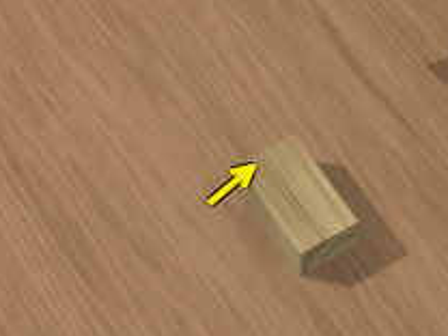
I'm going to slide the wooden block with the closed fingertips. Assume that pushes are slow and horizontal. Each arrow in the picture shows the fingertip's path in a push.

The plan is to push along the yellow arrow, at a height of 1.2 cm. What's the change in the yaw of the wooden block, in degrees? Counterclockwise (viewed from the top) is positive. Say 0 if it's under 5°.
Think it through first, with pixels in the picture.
The push goes from [210, 201] to [251, 167].
In the picture, it goes mostly right.
The center of mass is at [297, 204].
The push's line passes above the center of mass.
Pushing right, above the center of mass, turns it clockwise.
Answer: -28
